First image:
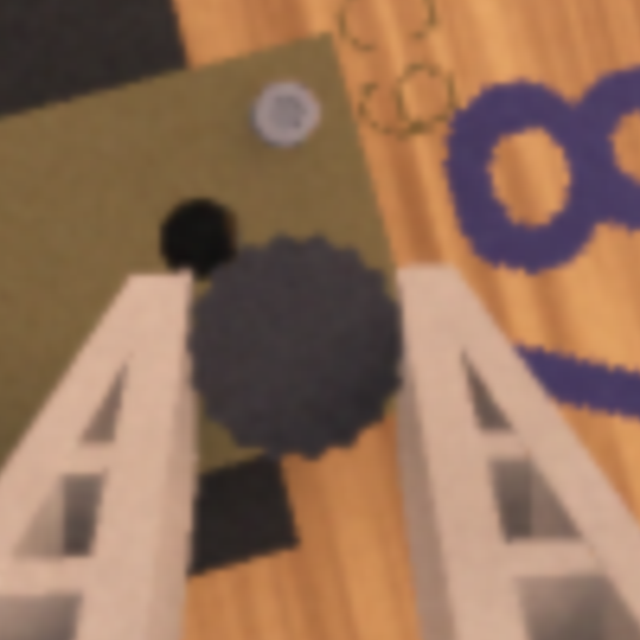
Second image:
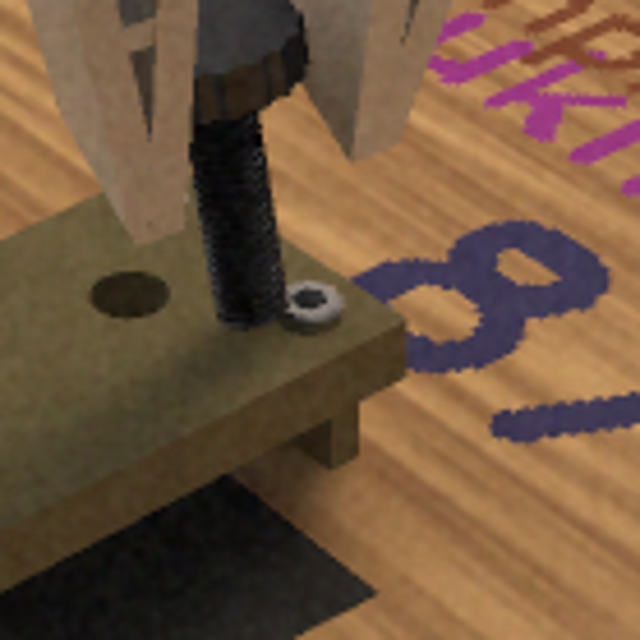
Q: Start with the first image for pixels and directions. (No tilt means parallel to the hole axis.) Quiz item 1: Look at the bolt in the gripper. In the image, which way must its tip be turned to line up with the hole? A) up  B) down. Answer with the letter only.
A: A
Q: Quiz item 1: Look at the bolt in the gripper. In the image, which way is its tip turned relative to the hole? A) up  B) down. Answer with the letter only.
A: B
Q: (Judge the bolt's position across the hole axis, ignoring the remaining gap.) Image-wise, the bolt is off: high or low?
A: Low
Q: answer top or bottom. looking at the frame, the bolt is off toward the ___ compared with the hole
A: bottom
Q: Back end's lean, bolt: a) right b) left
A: b
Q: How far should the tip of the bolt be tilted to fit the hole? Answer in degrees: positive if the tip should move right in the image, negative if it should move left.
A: -5°
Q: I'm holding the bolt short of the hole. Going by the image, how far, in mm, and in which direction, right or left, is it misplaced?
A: 6.9 mm, right
